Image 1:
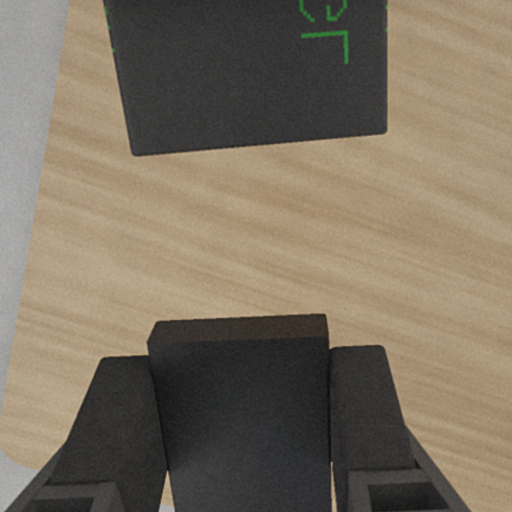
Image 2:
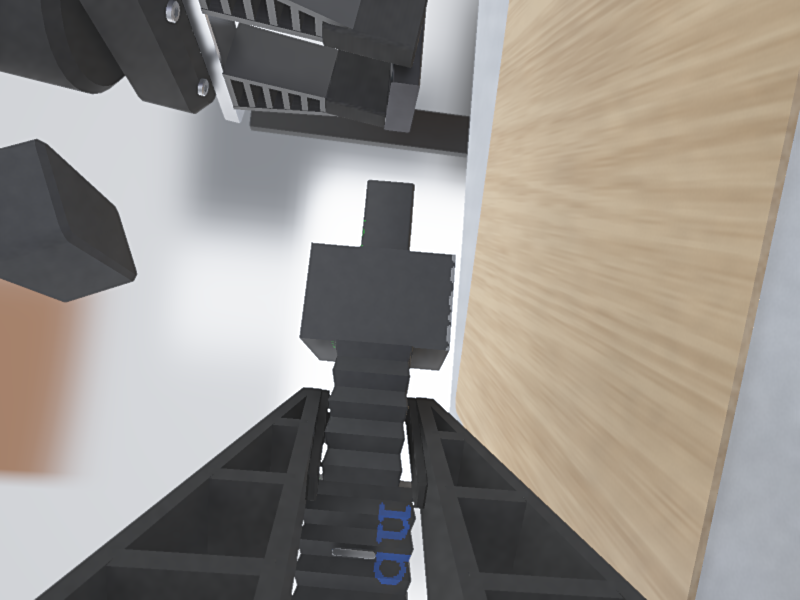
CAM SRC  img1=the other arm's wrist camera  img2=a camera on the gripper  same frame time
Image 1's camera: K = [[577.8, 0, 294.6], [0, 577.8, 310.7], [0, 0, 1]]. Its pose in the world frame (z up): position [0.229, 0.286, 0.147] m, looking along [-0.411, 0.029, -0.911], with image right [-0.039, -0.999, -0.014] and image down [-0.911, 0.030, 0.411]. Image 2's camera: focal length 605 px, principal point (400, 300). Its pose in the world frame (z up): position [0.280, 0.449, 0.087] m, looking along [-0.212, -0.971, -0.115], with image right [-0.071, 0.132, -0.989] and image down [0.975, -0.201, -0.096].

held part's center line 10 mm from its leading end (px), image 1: (251, 50)
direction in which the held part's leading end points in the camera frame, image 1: [0.07, 0.90, 0.43]
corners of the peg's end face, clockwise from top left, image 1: (156, 320), (325, 313), (329, 336), (145, 344)
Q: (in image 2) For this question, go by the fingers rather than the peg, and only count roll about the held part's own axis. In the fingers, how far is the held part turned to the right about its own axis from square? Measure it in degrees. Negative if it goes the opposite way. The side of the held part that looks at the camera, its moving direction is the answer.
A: -6
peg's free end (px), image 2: (400, 109)
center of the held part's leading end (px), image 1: (259, 138)
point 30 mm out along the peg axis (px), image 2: (391, 211)
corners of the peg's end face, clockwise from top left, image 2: (391, 81), (420, 85), (409, 132), (384, 129)
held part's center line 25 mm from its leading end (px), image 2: (383, 291)
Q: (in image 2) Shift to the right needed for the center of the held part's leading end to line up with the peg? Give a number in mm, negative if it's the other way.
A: +0.2
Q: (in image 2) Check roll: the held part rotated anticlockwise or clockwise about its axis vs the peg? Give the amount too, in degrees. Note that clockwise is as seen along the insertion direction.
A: 6 degrees anticlockwise
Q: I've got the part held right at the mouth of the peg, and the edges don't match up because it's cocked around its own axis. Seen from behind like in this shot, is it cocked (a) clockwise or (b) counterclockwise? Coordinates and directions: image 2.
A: b
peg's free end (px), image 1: (239, 328)
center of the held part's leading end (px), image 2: (391, 204)
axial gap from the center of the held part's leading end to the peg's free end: 26.4 mm
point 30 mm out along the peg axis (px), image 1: (219, 109)
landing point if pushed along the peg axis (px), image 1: (271, 326)
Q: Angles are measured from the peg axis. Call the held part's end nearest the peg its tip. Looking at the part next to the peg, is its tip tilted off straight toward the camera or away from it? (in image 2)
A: Its tip is tilted off away from the camera.
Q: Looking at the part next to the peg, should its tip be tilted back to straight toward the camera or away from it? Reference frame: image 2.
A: Its tip should be tilted back toward the camera.
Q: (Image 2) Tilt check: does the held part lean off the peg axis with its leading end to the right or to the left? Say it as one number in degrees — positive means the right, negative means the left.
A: 0
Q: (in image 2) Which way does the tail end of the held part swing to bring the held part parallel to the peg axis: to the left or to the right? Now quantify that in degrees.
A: 0 degrees
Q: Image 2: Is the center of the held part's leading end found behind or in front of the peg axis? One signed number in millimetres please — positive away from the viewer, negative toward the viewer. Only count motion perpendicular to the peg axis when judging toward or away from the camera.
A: +4.6
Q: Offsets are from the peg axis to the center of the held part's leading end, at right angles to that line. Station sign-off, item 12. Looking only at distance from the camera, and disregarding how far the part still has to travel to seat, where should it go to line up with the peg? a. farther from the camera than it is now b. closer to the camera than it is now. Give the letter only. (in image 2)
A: b
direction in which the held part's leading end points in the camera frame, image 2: [0.09, -0.97, 0.24]
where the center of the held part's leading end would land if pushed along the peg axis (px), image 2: (399, 117)
